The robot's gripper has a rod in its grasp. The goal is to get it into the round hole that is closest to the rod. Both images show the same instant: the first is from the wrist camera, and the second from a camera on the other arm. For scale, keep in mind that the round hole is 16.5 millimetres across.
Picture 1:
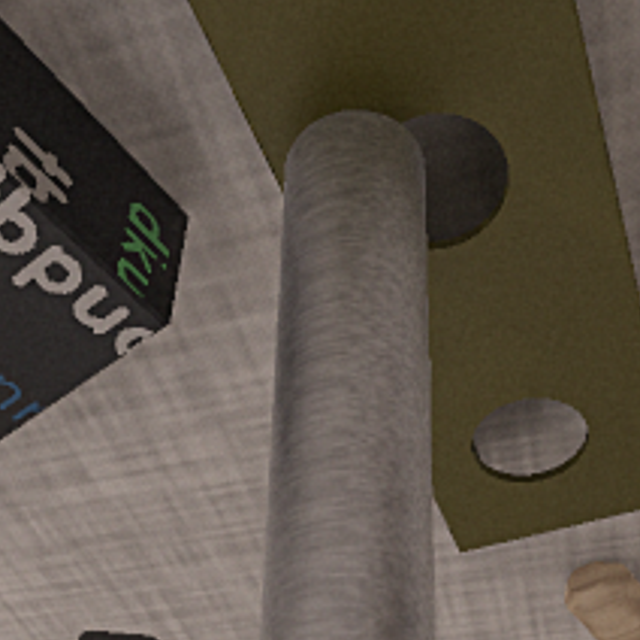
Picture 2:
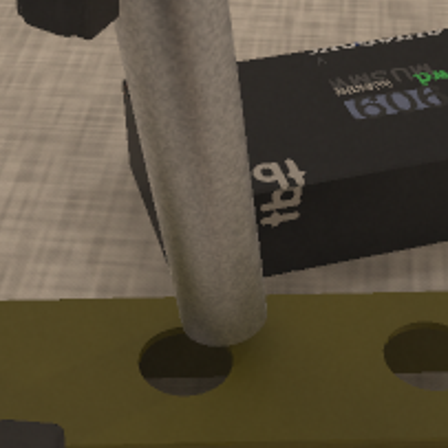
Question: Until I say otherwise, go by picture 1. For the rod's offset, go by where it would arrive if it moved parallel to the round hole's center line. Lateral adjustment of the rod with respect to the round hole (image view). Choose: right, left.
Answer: Right
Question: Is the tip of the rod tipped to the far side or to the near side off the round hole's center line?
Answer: Near side
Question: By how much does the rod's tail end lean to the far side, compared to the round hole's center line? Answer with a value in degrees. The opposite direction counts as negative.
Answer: +8.3
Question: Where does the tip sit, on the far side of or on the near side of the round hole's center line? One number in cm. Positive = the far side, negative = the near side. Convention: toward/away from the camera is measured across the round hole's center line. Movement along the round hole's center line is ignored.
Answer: -0.41
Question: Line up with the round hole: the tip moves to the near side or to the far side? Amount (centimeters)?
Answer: Far side, 0.41 cm
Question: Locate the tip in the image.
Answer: [354, 173]
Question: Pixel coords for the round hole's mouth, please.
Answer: [435, 185]
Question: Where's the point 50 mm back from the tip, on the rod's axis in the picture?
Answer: [348, 573]
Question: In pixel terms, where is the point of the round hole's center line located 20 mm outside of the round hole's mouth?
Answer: [439, 299]
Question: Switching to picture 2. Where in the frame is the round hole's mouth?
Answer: [185, 360]
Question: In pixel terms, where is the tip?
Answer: [224, 316]
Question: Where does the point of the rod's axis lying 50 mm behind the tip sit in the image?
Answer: [174, 33]
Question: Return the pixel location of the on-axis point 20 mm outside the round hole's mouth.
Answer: [182, 272]
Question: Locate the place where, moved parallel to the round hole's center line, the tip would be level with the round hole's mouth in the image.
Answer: [224, 331]
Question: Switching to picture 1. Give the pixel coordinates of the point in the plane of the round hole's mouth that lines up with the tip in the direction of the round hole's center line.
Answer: [355, 153]
